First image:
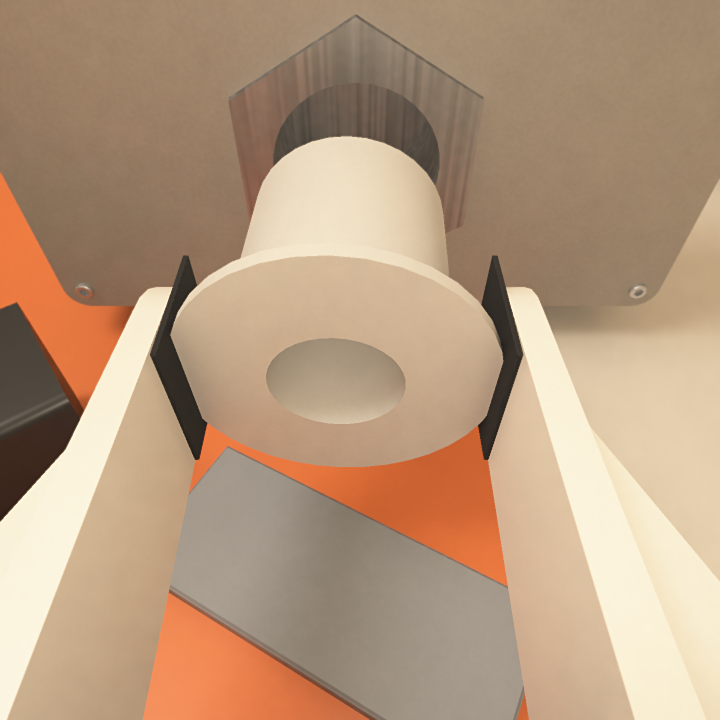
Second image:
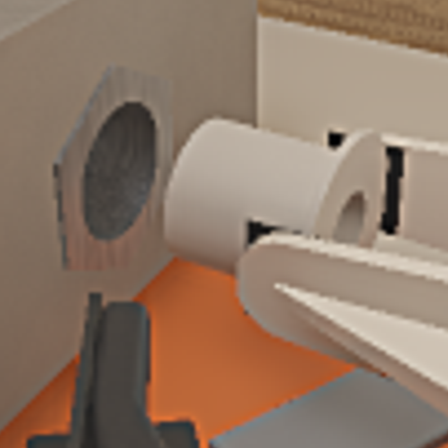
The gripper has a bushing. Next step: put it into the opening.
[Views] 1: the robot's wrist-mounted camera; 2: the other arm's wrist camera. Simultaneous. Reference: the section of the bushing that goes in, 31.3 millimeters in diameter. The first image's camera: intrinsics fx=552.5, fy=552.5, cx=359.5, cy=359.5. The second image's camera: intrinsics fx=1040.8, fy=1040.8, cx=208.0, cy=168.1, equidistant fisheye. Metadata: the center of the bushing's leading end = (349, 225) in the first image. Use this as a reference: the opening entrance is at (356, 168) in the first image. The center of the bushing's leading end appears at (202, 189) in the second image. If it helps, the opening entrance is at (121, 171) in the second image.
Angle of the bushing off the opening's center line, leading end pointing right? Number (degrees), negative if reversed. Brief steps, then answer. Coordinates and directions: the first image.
Leading end at (349, 225)
30 mm back along its center line: (337, 361)
If it were straight, that would be at (346, 358)
The difference has a component of 8.6 px left
At about 7.53 px/mm, that's 8.6 / 7.53 = 1.1 mm
Its back end leans asin(1.1 / 30) = 2° that way, so its leading end points right
=> 2
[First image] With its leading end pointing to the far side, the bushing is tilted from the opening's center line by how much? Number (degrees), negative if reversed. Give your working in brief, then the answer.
If it were straight, the bushing would be seen about 35° from end-on
It's seen about 36° from end-on
Its back end leans 36 - 35 = 1° to the far side, so its leading end points to the near side
=> -1
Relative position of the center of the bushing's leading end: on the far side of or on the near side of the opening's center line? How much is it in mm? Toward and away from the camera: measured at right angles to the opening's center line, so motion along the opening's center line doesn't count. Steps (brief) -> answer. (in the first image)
The first image: leading end at (349, 225), opening at (356, 168)
The second image: leading end at (202, 189), opening at (121, 171)
Let g be the gap along the axis, d the offset away from the first image's camera, and s the offset to the right in the first image
s ≈ -1.2 mm
In the first image it looks 9.0 mm out along the axis: 0.49 g + 0.87 d + 0.01 s = 9.0
In the second image it looks 17.6 mm out along the axis: 0.87 g + 0.27 d + 0.41 s = 17.6
Solving: g = 21.3 mm, d = -1.6 mm
=> near side, 1.6 mm
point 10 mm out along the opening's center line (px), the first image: (356, 197)
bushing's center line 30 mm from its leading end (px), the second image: (329, 228)
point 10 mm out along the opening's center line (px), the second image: (160, 182)
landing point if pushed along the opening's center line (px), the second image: (118, 167)
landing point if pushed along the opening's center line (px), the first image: (350, 160)
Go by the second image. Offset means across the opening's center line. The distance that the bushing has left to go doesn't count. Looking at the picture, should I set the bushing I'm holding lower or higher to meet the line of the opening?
lower
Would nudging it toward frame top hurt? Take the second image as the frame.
Yes
